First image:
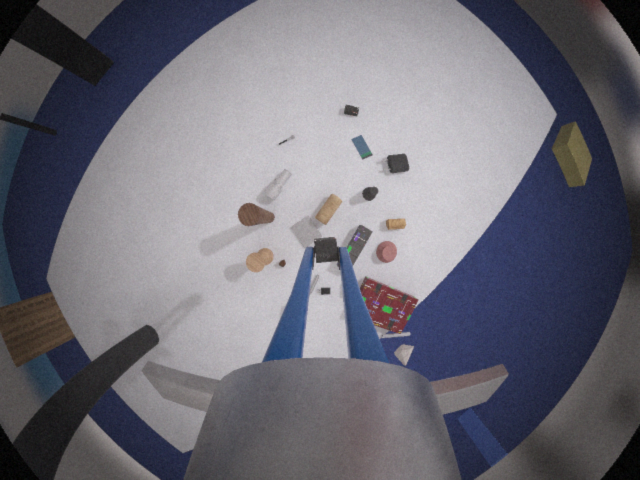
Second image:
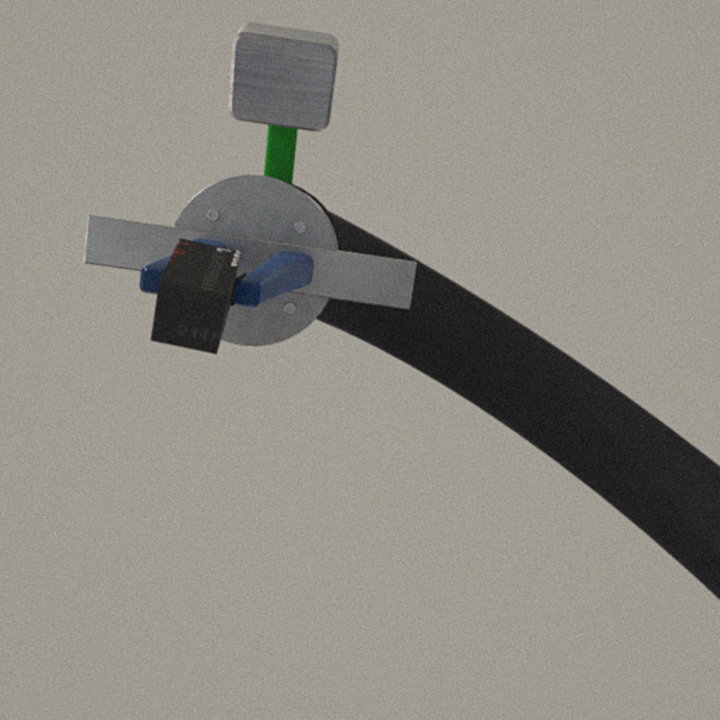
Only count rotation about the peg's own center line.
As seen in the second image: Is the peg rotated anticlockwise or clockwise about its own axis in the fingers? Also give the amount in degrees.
6° clockwise
